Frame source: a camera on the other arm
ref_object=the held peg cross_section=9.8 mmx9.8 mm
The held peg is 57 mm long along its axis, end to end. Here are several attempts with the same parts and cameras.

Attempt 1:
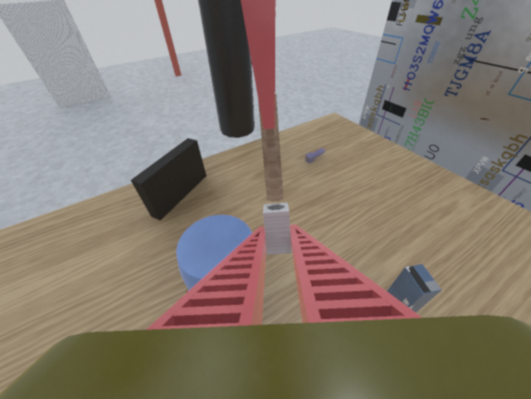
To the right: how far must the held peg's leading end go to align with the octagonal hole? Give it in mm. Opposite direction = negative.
0.0
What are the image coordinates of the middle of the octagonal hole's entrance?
(275, 207)
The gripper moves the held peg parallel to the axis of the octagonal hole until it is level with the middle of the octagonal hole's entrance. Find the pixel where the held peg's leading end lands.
(275, 207)

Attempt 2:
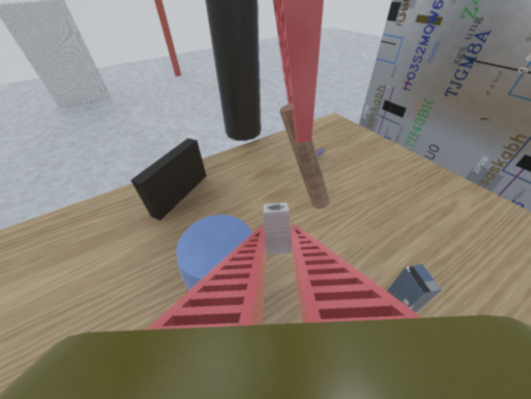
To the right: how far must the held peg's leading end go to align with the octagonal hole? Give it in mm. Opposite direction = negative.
-26.4
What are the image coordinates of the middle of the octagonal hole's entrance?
(275, 207)
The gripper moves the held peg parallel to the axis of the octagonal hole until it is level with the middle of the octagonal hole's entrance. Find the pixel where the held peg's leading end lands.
(321, 206)

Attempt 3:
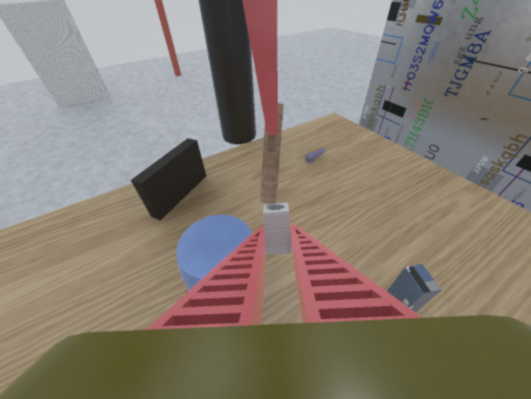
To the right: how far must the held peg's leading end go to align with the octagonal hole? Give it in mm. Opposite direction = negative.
4.2
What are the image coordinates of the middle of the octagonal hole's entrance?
(275, 207)
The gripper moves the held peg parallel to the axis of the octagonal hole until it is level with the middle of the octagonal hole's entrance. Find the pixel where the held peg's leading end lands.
(268, 204)

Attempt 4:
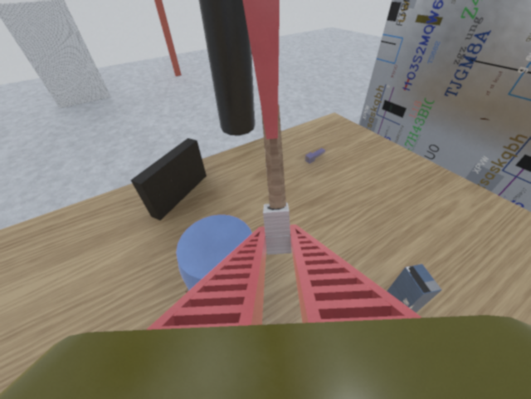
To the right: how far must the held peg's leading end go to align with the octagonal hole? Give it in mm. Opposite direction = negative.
-1.2
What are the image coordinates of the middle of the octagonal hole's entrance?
(275, 207)
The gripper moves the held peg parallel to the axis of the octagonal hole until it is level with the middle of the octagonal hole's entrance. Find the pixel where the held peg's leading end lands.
(277, 206)

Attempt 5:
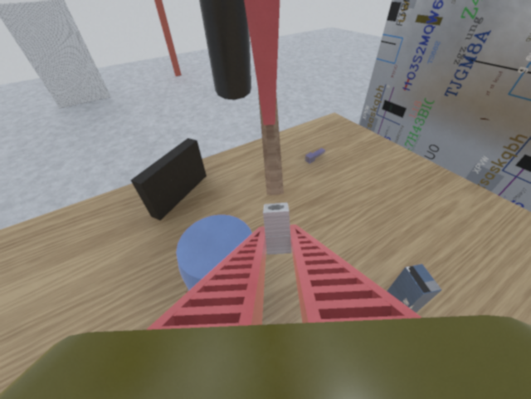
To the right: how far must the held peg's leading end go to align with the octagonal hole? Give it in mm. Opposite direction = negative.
-0.3
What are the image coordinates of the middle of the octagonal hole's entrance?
(275, 207)
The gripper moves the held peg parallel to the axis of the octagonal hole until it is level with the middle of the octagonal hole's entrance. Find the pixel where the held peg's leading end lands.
(276, 208)

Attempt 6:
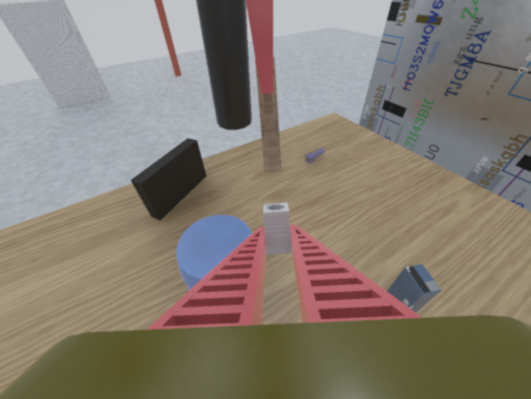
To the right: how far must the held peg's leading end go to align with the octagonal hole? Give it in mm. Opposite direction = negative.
-0.1
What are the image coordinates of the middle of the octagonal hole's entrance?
(275, 207)
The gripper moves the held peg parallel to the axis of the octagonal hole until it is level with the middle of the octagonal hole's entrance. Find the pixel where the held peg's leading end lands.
(275, 207)

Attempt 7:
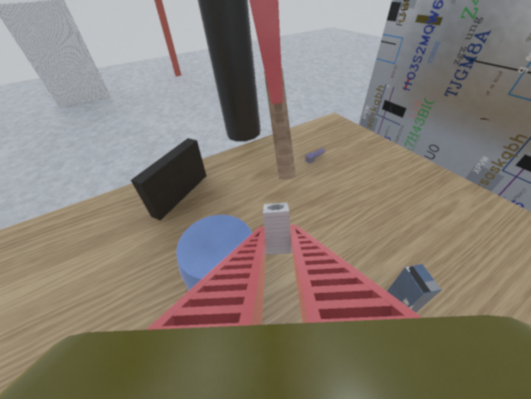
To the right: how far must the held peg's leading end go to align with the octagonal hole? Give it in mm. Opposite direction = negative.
-8.0
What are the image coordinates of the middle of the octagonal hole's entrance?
(275, 207)
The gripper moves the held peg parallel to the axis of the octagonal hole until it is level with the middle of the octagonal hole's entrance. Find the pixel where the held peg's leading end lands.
(289, 205)

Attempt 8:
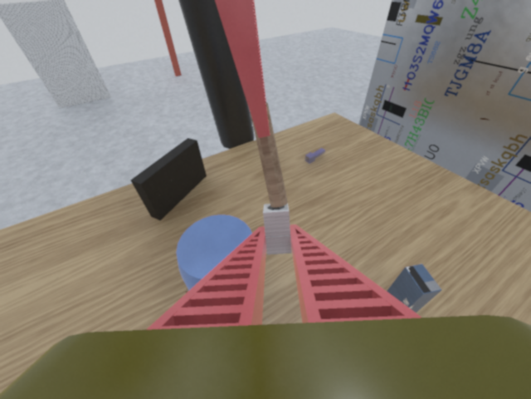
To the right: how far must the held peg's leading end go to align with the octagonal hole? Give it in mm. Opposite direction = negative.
-2.2
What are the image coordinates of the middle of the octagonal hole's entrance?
(275, 207)
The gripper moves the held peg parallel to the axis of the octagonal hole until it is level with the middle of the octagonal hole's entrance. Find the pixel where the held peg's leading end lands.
(279, 206)
